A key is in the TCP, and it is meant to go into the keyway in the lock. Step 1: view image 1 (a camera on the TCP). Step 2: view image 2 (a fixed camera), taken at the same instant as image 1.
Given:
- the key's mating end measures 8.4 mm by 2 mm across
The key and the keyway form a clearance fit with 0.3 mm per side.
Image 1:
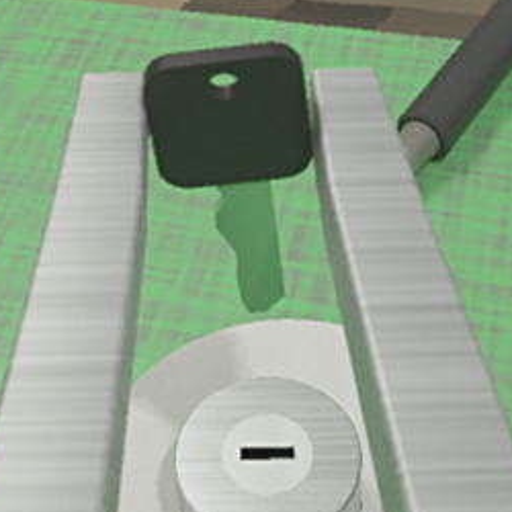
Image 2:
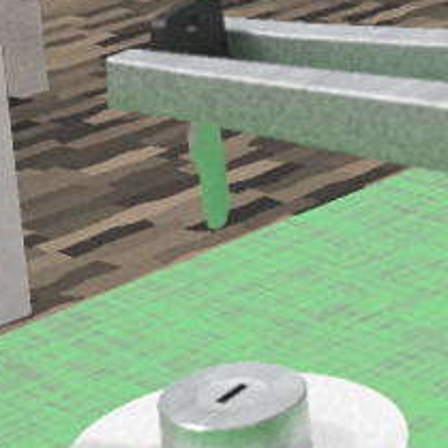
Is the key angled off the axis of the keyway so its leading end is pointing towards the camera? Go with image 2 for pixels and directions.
No

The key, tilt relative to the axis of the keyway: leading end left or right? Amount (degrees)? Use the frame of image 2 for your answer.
Right, 2.9°

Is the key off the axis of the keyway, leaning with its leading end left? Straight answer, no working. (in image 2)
No
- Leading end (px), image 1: x=257, y=307
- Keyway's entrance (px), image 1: x=267, y=453
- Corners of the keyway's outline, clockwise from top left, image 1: x=239, y=447, x=295, y=446, x=295, y=459, x=239, y=461
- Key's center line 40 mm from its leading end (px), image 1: x=224, y=90
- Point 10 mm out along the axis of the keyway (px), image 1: x=264, y=414
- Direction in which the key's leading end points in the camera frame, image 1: [0.13, 0.82, 0.55]
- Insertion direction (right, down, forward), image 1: [0.07, 0.82, 0.57]
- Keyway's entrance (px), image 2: x=232, y=393
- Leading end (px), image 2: x=217, y=226
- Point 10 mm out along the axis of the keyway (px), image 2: x=227, y=346
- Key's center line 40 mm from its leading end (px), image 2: x=188, y=31
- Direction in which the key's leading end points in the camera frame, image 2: [0.11, 0.97, 0.22]
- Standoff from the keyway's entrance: 35.1 mm
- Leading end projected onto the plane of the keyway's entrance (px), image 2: x=232, y=393
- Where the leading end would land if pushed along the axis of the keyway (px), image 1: x=267, y=454

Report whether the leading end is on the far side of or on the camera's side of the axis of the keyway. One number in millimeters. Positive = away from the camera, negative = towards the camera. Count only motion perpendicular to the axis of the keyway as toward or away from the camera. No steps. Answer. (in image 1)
-0.1
